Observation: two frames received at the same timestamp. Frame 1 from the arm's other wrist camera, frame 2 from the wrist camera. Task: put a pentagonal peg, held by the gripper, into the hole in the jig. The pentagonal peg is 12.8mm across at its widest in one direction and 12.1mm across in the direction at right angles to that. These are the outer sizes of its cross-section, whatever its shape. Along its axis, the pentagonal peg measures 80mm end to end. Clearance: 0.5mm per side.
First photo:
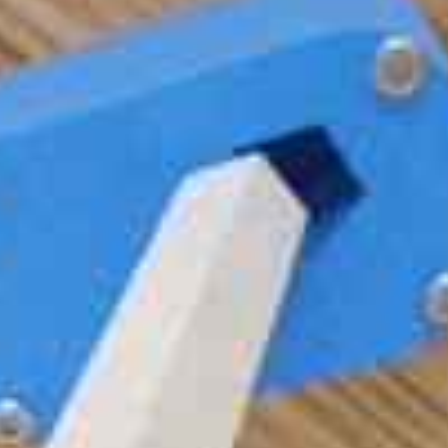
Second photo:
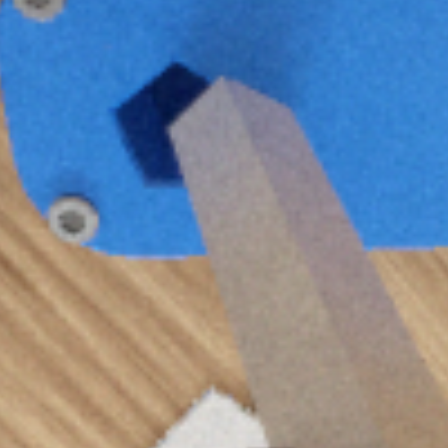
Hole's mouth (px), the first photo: (292, 196)
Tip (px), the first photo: (241, 214)
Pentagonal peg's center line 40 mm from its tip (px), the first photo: (156, 417)
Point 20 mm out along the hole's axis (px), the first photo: (302, 271)
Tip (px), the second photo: (232, 137)
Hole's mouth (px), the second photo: (182, 130)
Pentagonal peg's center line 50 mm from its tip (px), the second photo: (328, 367)
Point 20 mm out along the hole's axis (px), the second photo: (166, 208)
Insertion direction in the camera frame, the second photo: [-0.08, -0.54, 0.84]
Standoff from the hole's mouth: 1.6 mm
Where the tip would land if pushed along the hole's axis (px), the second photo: (233, 131)
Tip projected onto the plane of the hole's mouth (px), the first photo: (240, 209)

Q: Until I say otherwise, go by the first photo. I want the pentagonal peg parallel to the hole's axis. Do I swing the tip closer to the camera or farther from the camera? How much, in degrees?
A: Farther, 2 deg

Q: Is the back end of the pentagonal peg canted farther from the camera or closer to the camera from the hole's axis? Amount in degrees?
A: Farther, 2 deg

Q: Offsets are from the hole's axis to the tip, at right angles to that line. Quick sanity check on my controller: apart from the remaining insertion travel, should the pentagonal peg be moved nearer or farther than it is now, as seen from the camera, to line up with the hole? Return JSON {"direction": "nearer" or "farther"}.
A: {"direction": "nearer"}

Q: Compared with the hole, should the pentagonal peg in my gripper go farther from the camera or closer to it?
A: It should go closer to the camera.

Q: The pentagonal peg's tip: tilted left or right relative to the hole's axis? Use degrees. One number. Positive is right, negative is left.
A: 10

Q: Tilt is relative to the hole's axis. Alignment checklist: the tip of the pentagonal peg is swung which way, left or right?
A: right
